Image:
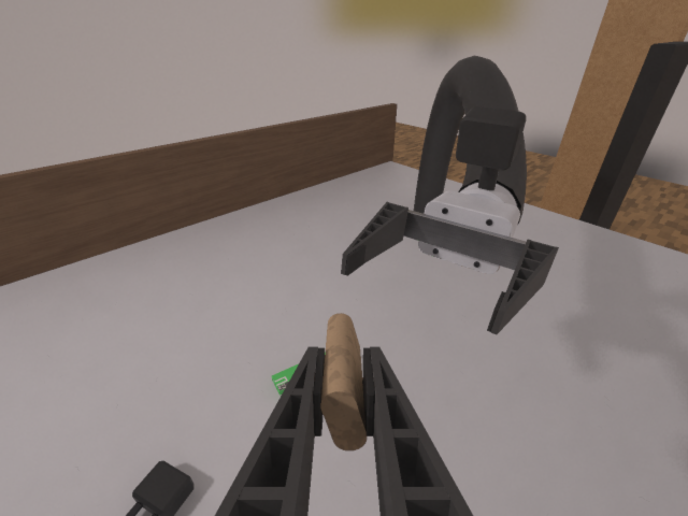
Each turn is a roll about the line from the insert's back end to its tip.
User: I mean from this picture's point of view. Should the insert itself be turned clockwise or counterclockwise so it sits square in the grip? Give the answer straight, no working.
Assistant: Clockwise

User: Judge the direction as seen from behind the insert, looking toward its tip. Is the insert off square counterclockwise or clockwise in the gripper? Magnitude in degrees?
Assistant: Counterclockwise, 15.3°

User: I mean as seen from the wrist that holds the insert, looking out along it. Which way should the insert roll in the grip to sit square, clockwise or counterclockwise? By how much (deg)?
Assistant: Clockwise, 15.3°
